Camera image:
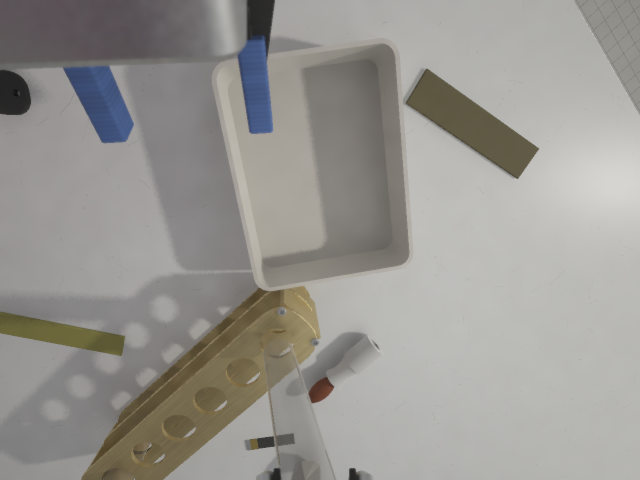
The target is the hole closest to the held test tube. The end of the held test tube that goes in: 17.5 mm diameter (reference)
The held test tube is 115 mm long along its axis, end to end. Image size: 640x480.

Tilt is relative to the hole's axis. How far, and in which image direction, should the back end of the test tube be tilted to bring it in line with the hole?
7° to the left
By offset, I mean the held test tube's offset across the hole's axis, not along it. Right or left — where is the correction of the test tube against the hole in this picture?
Left
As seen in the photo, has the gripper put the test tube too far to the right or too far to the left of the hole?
It has put it too far to the right.
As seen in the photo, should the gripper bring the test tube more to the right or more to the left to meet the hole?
It should bring it more to the left.
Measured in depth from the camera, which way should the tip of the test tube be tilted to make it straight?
Toward the camera
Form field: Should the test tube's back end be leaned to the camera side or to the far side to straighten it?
The back end should be leaned 8° to the far side.
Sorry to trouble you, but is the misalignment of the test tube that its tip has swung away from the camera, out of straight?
Yes
